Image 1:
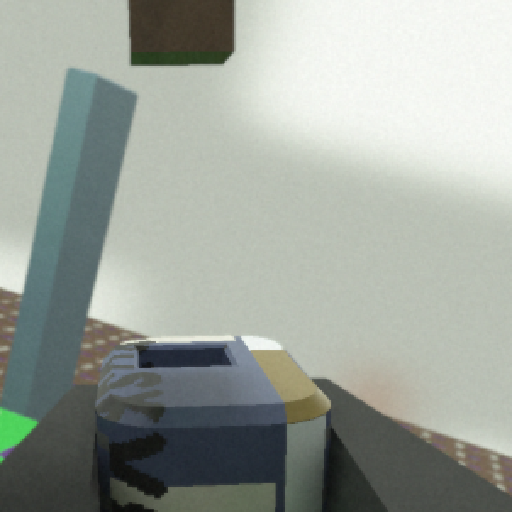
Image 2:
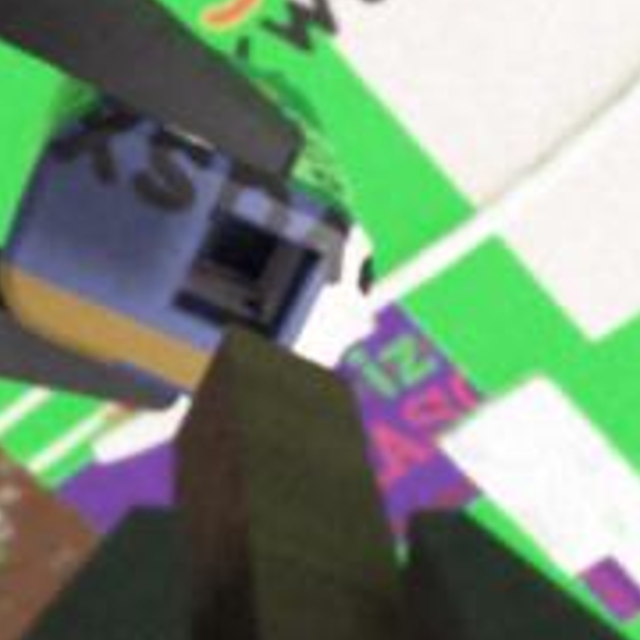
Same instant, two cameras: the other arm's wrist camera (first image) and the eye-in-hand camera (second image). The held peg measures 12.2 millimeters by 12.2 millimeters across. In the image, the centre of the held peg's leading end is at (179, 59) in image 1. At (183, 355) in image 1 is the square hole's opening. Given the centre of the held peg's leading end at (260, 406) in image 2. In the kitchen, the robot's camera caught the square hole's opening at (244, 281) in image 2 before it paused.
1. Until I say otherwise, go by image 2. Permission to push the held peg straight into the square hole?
Yes. It's lined up and straight, so slide it straight in.

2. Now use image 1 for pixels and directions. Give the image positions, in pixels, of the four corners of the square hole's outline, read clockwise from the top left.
(137, 346), (223, 344), (233, 364), (138, 367)

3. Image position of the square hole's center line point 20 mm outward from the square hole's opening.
(181, 206)

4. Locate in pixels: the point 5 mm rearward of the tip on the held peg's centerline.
(178, 14)

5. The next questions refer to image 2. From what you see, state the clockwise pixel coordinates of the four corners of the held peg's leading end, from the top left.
(229, 321), (350, 375), (290, 486), (172, 436)

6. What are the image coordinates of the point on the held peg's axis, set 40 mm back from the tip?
(288, 620)

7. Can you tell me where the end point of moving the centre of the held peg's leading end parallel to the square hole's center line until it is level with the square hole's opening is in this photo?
(244, 281)

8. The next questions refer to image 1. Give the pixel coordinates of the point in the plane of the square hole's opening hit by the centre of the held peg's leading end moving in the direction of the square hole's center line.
(183, 355)
